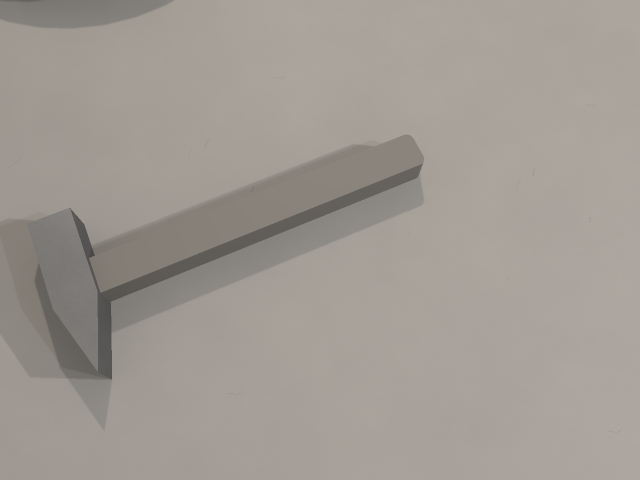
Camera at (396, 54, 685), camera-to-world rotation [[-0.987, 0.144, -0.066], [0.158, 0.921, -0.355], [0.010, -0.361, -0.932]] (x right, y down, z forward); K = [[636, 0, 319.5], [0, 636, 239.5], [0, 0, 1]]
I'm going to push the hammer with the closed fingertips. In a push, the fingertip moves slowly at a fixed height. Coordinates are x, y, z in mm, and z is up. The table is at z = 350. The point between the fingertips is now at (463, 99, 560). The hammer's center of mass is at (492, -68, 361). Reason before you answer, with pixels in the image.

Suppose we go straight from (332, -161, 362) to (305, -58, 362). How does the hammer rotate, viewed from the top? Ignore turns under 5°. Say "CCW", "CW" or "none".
Center of mass: (99, 273)
Path: (361, 88) to (445, 239)
Looking along the push, its line passes 178 mm left of the center of mass.
Pushing on the left turns it clockwise.
Answer: CW
